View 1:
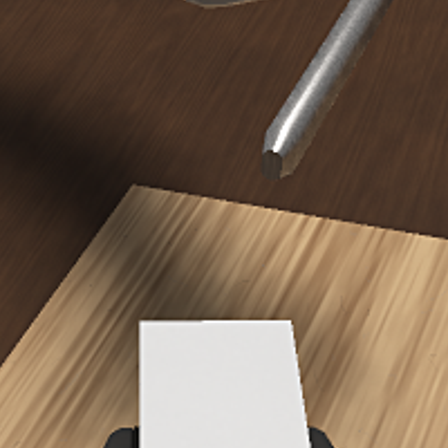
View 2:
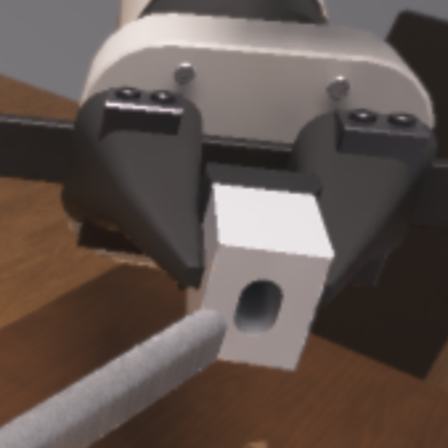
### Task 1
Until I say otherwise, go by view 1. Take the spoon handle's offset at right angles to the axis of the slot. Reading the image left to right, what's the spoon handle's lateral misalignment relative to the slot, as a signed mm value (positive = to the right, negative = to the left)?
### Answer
+11.8 mm
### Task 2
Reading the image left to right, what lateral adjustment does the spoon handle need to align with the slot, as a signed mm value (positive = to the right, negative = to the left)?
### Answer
-11.8 mm
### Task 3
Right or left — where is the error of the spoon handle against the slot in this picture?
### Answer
Right
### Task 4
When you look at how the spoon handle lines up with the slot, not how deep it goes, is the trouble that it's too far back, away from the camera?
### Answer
No
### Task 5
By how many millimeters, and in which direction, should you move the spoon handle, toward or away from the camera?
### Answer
7.2 mm away from the camera
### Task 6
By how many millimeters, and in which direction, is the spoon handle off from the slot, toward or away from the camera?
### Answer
7.2 mm toward the camera
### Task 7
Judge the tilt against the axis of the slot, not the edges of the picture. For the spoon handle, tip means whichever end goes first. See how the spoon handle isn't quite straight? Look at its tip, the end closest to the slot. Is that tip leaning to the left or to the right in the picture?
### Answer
Left
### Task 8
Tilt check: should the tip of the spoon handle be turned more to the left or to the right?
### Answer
right
